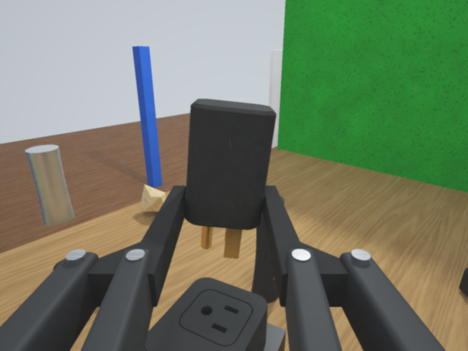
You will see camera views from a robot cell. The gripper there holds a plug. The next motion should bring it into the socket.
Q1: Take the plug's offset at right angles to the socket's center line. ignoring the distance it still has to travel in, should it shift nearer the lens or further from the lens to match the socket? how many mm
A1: further from the lens, 5.1 mm

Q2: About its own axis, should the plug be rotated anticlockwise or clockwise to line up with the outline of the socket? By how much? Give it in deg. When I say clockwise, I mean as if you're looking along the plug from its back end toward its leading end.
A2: 27° clockwise

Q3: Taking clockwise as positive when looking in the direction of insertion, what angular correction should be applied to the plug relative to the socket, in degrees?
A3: 27°

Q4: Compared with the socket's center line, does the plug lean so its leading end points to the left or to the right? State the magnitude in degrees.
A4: 6° left

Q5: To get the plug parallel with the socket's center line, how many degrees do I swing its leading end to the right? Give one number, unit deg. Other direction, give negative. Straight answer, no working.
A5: 6

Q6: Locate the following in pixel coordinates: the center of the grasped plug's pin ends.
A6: (219, 247)

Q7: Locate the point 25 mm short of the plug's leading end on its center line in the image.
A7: (224, 195)

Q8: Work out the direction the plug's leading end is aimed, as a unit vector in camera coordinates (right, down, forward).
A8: [-0.10, 0.94, 0.34]

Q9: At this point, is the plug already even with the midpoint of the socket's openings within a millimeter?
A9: no

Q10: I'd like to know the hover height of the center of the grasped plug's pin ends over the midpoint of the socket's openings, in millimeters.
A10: 43.4

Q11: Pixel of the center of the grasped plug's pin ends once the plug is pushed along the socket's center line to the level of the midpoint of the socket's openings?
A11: (220, 322)
